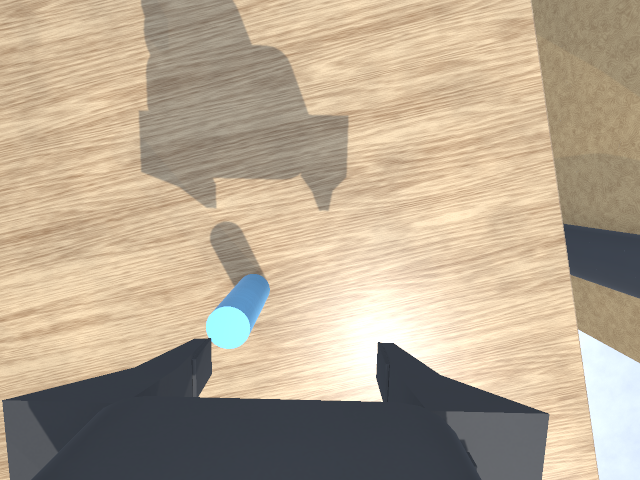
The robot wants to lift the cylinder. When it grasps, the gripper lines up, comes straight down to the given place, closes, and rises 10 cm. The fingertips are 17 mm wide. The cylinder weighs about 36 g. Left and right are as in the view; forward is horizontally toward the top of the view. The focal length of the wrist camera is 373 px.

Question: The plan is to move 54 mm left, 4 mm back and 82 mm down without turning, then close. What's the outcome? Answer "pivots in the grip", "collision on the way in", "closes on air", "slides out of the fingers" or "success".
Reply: success

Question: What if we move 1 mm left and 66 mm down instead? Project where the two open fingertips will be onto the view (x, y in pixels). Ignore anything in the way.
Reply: (242, 308) and (359, 311)

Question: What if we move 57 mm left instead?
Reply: (81, 355) and (246, 359)

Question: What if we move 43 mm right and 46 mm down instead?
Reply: (313, 319) and (442, 322)

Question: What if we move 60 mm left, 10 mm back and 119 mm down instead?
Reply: (179, 297) and (274, 300)
